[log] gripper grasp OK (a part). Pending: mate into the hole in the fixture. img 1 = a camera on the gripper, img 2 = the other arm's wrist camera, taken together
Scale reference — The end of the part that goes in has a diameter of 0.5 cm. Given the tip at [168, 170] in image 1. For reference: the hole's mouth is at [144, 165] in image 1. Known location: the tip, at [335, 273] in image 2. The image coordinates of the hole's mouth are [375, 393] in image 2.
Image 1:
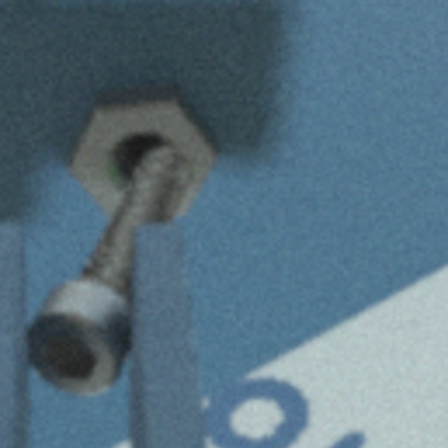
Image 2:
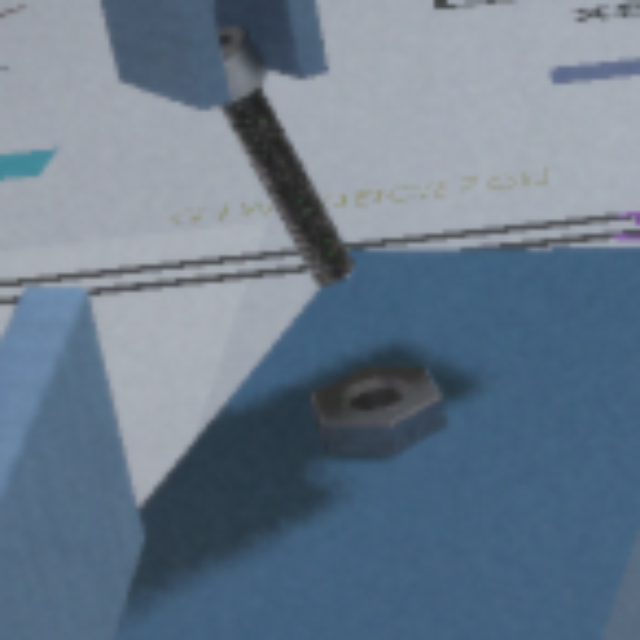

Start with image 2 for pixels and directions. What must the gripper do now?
Tilt the part's tail end 16 degrees to the right and 8 degrees further from the camera, pivoting on its tip. Shift the part 2.0 mm to the right and 6.5 mm nearer to the camera. Then guide it straight in.
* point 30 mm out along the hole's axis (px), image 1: [158, 347]
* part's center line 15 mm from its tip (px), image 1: [123, 256]
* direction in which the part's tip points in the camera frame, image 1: [0.31, -0.60, 0.74]
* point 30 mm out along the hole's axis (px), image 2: [329, 134]
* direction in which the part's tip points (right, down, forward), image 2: [0.33, 0.71, 0.62]
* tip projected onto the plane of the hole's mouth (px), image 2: [353, 371]
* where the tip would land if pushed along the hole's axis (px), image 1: [161, 106]
